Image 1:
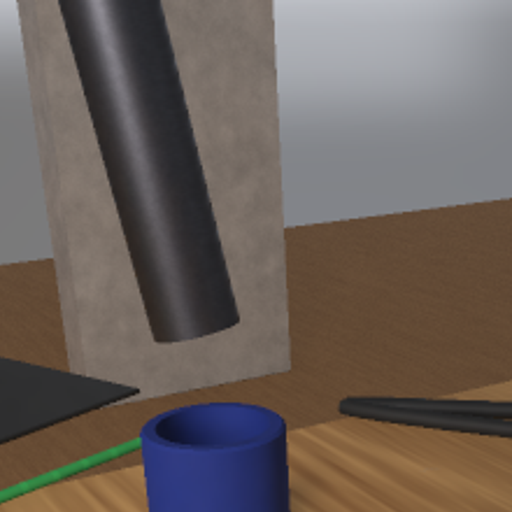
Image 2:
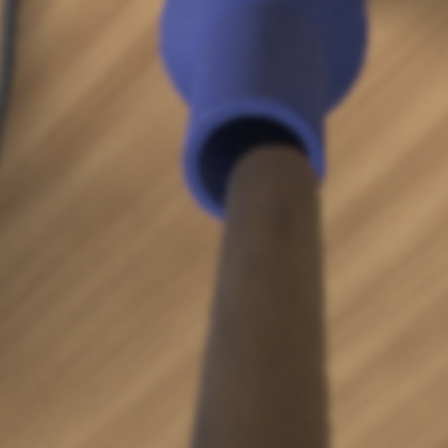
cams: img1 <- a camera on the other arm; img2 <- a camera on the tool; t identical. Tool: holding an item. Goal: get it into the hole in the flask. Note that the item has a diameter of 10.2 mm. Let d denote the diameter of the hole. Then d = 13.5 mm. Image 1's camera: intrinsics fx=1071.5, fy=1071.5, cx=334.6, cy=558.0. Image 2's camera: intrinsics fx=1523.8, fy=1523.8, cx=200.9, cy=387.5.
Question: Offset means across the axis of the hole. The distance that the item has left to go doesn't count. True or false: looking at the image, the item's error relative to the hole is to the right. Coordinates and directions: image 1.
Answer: False
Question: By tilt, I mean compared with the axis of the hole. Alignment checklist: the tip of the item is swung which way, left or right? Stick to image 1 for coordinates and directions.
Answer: right
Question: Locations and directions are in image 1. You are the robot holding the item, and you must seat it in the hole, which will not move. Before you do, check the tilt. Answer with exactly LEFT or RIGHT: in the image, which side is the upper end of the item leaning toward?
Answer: LEFT
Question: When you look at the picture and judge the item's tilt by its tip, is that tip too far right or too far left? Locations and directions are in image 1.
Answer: The tip is too far right.
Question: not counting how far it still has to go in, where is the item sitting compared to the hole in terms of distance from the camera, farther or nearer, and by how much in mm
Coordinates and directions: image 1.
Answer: farther, 3 mm
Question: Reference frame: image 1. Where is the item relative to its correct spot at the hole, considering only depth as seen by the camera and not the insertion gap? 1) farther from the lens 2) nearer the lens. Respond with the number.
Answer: 1
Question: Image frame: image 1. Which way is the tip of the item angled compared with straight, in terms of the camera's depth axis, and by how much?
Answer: Toward the camera, 5°
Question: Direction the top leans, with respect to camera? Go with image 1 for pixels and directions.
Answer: Away from the camera.
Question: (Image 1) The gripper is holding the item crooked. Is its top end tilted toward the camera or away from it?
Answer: away
